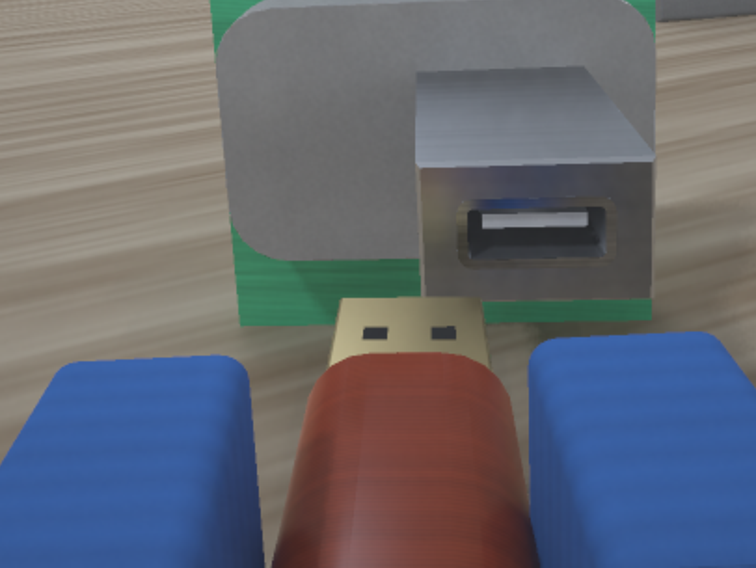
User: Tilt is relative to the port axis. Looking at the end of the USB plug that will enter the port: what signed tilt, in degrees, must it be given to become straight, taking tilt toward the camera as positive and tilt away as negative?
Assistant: 2°

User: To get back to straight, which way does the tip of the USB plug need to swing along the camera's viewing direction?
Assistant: Toward the camera

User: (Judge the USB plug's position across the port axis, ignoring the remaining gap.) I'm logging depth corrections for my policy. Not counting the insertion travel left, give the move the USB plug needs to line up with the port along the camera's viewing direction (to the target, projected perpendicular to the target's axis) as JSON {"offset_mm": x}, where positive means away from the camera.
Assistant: {"offset_mm": -3.2}

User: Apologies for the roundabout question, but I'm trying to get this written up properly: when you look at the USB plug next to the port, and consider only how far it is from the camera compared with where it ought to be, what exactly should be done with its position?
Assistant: Move it closer to the camera

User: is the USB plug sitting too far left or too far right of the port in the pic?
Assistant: too far left

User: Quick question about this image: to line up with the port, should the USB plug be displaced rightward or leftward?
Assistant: It should be displaced rightward.
